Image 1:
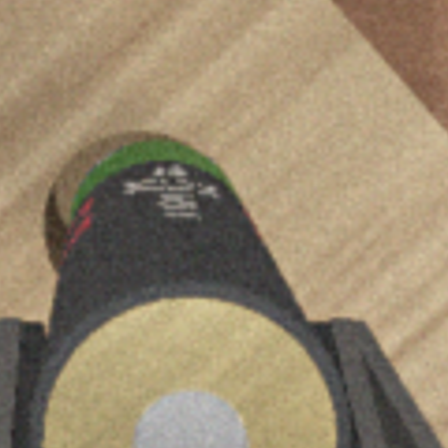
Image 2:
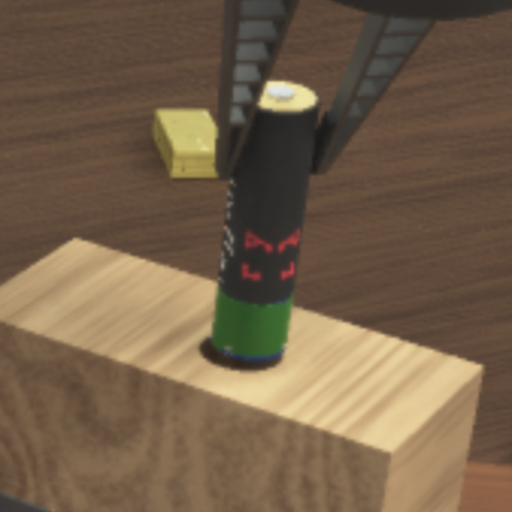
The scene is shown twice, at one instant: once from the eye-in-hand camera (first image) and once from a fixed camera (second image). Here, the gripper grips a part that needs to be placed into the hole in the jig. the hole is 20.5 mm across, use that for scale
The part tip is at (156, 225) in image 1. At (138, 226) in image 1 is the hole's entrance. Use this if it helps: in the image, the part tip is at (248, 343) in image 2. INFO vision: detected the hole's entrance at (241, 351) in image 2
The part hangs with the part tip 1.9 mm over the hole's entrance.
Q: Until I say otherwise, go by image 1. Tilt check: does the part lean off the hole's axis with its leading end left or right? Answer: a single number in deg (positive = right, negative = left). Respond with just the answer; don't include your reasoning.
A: 0.8

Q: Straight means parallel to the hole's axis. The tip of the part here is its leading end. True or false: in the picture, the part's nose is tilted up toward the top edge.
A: True

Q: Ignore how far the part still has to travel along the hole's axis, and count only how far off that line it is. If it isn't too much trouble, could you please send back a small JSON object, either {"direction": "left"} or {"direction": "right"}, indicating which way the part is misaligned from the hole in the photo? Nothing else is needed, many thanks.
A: {"direction": "right"}
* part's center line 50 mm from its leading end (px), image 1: (177, 363)
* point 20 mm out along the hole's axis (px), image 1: (144, 259)
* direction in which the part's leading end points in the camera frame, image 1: [0.01, -0.17, 0.99]
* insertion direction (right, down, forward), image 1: [0.00, -0.13, 0.99]
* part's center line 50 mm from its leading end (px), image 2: (272, 155)
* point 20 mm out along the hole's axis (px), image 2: (250, 277)
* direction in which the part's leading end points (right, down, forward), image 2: [-0.05, 0.84, 0.54]
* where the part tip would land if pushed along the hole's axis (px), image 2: (247, 350)
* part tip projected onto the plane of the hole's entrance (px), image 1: (155, 222)

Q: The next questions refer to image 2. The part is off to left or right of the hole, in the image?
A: Right

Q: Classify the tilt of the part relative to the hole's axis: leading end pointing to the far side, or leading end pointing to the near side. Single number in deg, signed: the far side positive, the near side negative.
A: 2.1

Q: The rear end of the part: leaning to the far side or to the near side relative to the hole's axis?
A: near side
